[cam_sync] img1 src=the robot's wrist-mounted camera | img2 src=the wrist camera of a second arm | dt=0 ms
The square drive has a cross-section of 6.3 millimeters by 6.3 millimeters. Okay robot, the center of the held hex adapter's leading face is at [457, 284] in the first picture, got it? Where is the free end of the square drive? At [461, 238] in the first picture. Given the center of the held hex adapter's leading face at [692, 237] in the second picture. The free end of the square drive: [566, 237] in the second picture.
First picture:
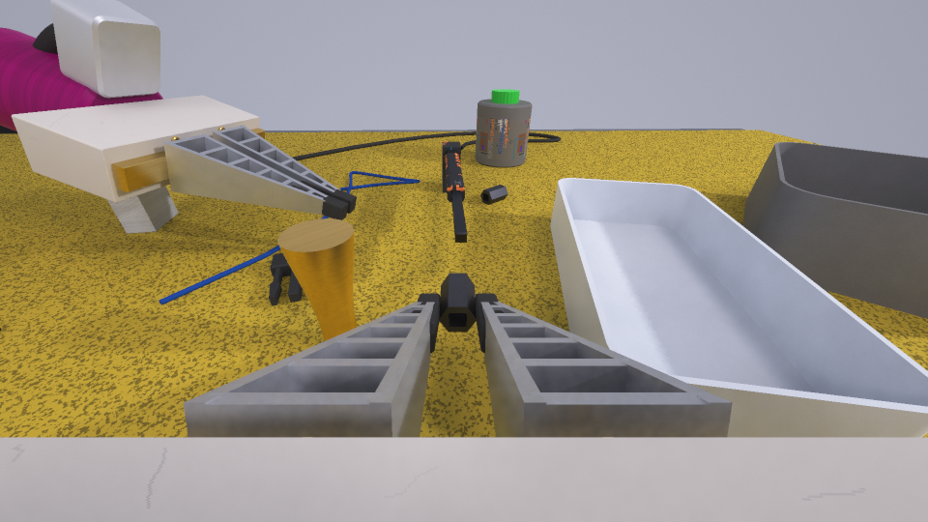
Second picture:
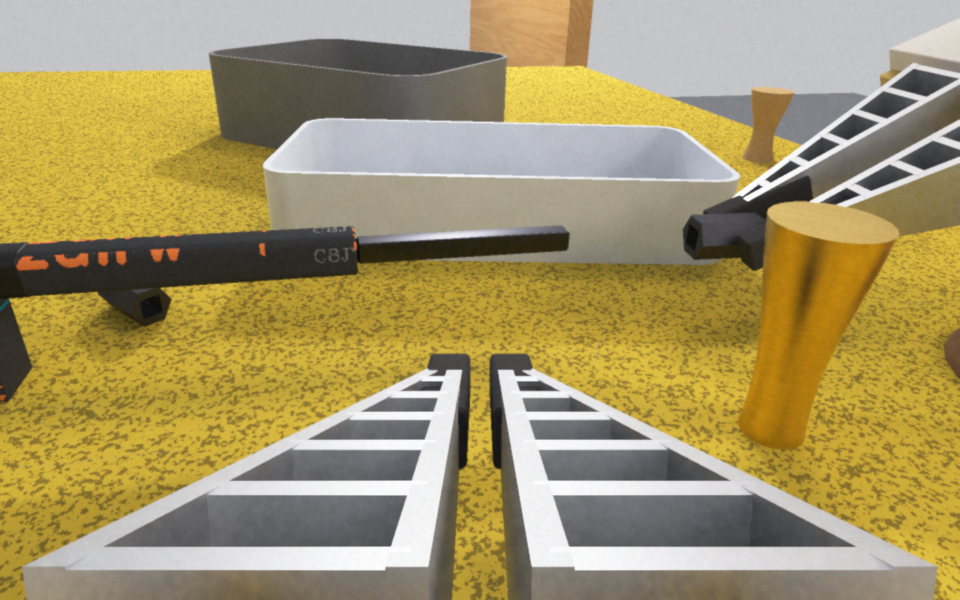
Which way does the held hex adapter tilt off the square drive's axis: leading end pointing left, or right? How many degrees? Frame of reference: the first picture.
3° right

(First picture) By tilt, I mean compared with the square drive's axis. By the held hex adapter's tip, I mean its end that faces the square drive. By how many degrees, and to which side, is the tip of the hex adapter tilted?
3° to the right

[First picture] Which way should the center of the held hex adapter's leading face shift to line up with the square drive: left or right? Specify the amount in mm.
3.9 mm right

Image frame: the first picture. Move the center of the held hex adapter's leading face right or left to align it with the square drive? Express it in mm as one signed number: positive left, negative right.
-3.9

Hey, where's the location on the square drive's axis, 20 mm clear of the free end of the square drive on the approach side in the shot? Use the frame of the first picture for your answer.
[463, 257]

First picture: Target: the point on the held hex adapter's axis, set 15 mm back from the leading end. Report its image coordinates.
[457, 307]

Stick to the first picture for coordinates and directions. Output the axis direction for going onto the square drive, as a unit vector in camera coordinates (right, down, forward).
[-0.05, -0.54, 0.84]

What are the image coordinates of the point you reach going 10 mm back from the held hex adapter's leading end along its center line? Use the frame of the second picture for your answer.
[721, 236]

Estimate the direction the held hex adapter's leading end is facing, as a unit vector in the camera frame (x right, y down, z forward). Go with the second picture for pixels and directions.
[-0.99, 0.05, -0.16]

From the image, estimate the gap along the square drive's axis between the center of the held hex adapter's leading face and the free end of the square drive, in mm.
40.9

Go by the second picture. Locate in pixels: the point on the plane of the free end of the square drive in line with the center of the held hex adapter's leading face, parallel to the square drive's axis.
[570, 244]

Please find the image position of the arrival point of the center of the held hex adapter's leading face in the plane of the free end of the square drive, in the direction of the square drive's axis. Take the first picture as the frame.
[454, 239]

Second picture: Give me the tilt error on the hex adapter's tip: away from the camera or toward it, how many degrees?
Away from the camera, 2°

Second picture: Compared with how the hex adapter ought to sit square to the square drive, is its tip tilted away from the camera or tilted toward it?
Away from the camera
